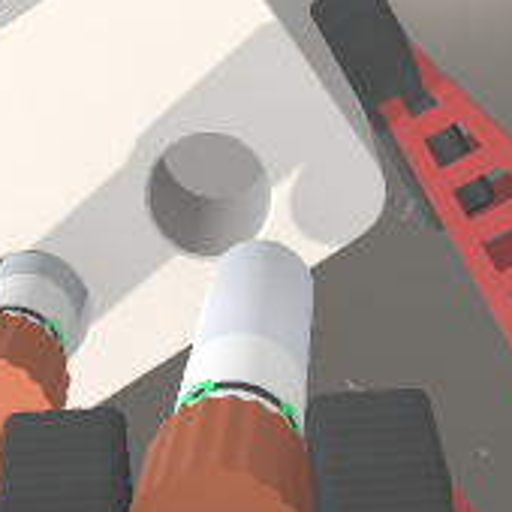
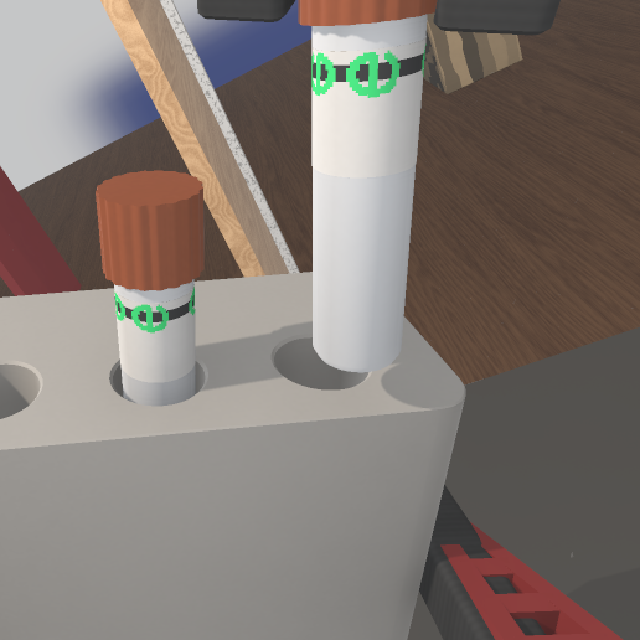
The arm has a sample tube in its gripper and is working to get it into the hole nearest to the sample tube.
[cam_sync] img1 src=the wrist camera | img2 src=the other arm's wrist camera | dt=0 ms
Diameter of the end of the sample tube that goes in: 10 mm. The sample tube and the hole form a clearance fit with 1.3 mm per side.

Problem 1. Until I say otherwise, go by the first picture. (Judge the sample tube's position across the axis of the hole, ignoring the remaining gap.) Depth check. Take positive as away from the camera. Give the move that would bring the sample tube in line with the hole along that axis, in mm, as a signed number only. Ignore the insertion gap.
-6.3
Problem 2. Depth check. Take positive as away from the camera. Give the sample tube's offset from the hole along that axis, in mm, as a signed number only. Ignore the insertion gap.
+6.3
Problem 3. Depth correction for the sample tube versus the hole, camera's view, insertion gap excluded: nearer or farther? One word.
nearer
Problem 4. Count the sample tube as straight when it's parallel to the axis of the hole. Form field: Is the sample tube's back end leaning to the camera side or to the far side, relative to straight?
The back end leans 2° to the far side.
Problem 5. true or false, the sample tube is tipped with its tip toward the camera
true
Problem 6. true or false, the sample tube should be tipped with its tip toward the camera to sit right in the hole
false
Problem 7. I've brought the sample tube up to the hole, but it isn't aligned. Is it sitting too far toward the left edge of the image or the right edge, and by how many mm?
The right edge, 5.7 mm
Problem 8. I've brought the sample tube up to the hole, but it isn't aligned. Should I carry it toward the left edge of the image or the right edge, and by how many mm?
The left edge, 5.7 mm
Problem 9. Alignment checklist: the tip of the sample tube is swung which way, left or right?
right
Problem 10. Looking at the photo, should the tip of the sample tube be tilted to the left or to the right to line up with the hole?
To the left.
